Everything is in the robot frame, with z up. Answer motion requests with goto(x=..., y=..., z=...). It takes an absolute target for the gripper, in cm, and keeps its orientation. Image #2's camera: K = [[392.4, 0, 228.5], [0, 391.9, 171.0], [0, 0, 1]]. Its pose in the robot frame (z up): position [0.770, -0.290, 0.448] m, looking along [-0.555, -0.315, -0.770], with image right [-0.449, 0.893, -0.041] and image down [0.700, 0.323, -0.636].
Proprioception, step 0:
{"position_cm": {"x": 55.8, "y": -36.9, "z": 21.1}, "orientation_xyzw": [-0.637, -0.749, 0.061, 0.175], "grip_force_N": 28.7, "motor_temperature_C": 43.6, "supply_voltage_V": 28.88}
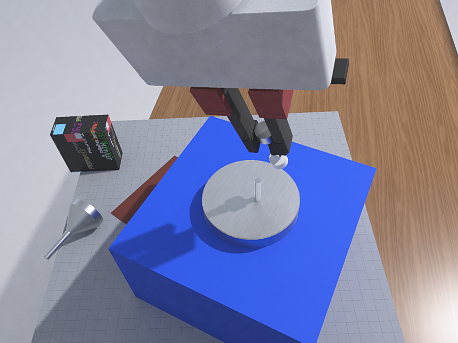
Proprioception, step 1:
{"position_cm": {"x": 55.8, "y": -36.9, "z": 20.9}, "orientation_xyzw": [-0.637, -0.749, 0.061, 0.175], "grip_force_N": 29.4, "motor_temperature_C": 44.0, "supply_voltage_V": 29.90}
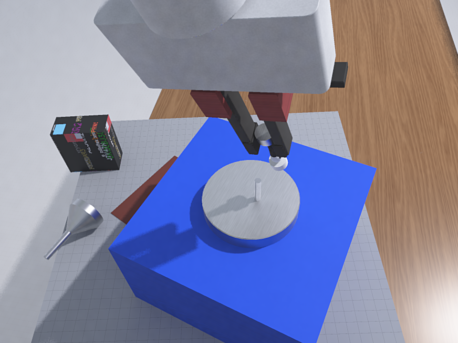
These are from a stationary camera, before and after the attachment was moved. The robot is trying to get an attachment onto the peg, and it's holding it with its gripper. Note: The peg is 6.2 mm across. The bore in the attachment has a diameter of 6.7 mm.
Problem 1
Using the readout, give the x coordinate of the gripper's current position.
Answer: 55.8
